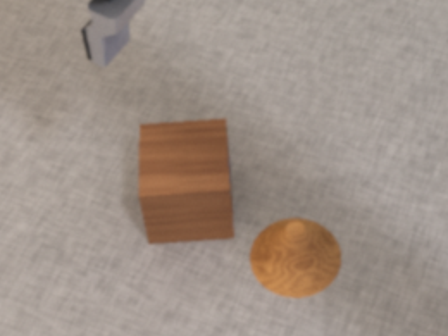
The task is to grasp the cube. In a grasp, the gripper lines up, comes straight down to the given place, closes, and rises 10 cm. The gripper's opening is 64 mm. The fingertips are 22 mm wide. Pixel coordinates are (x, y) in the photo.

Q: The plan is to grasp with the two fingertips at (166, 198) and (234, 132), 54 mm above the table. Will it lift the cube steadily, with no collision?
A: No.
